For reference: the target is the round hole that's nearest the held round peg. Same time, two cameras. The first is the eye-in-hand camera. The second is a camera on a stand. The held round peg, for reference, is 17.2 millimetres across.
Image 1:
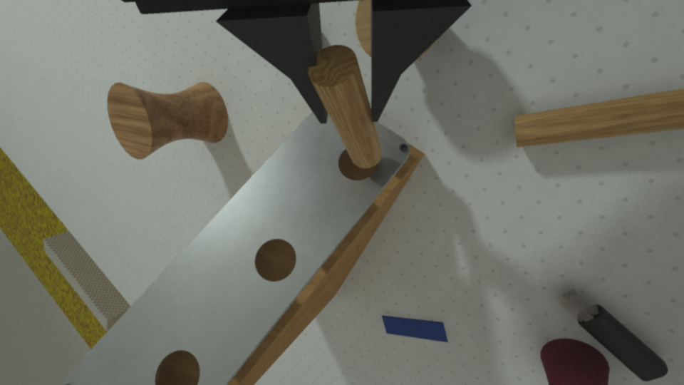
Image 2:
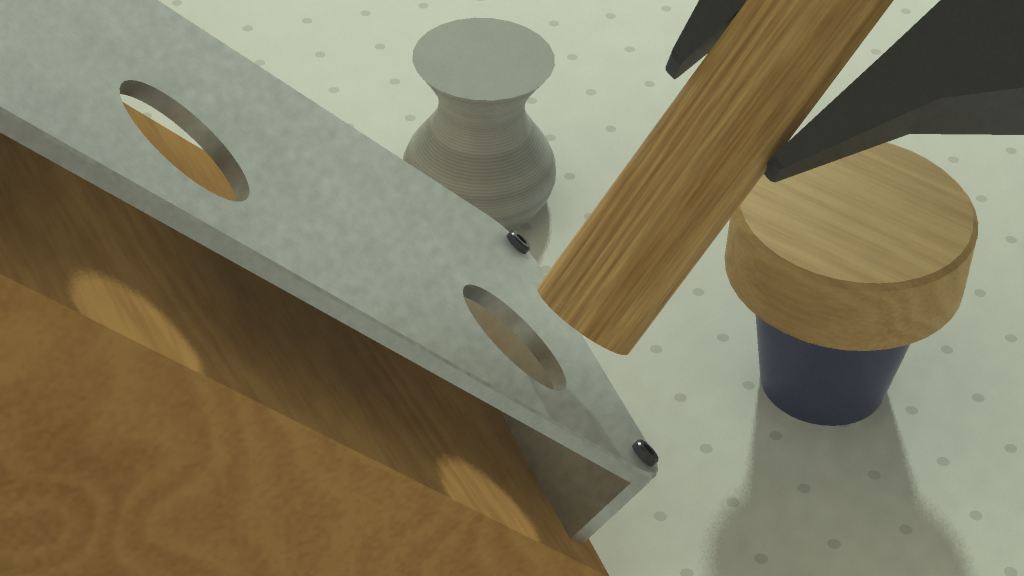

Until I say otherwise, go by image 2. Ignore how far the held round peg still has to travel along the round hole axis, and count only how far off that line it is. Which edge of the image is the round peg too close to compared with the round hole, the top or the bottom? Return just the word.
bottom
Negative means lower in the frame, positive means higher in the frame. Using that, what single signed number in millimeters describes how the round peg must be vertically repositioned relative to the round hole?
+5.3 mm
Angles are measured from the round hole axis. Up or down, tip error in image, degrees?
Down 9°
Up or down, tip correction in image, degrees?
Up 9°
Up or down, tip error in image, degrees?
Down 9°
